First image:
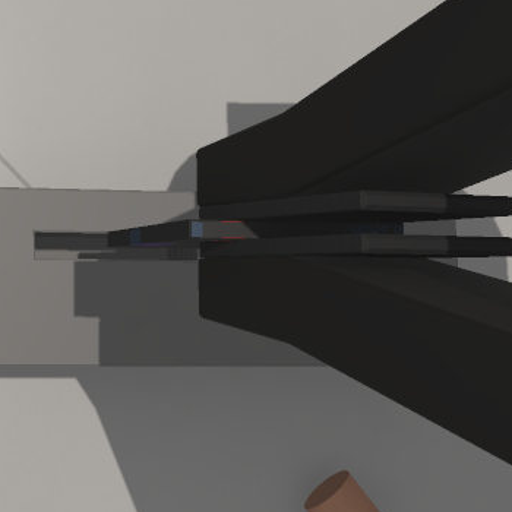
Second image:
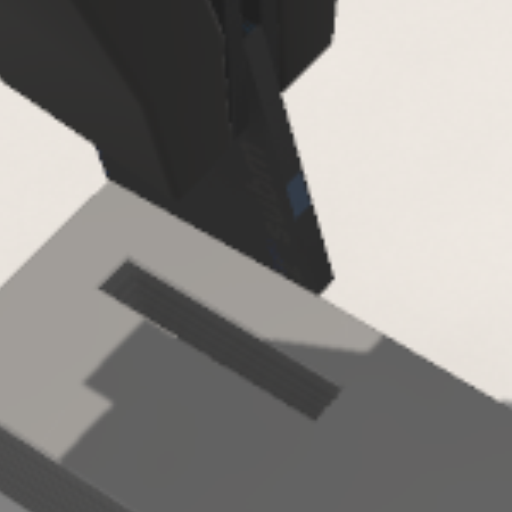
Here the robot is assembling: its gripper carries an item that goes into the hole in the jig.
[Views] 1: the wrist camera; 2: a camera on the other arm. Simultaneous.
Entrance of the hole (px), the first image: [117, 246]
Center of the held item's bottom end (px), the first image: [193, 240]
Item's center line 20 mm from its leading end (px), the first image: [252, 235]
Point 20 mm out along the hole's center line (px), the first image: [165, 240]
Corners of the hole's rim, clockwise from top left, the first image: [35, 232], [198, 234], [198, 260], [35, 258]
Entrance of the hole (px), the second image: [217, 336]
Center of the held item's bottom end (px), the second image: [218, 229]
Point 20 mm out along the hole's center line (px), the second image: [179, 201]
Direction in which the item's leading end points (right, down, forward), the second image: [0.11, 0.65, 0.75]
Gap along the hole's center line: 19 mm
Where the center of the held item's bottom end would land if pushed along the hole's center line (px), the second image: [253, 357]
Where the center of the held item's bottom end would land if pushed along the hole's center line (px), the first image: [144, 246]

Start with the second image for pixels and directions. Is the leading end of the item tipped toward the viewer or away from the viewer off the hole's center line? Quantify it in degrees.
1° toward

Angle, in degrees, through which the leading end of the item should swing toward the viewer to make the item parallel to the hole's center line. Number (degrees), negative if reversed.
-1

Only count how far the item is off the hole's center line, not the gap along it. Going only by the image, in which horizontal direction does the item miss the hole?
Rightward

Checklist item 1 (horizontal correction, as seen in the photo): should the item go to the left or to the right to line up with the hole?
Left

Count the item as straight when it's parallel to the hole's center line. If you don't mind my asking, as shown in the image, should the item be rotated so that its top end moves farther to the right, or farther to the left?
Its top end should move 2° farther to the right.

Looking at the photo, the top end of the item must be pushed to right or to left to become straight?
right

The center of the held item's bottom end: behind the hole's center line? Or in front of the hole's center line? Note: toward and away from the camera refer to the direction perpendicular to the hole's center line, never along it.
In front

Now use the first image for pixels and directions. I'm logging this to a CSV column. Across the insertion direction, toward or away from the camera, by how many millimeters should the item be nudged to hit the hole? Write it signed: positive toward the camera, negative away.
4

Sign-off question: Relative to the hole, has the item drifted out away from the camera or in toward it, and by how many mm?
Out away from the camera, 4 mm
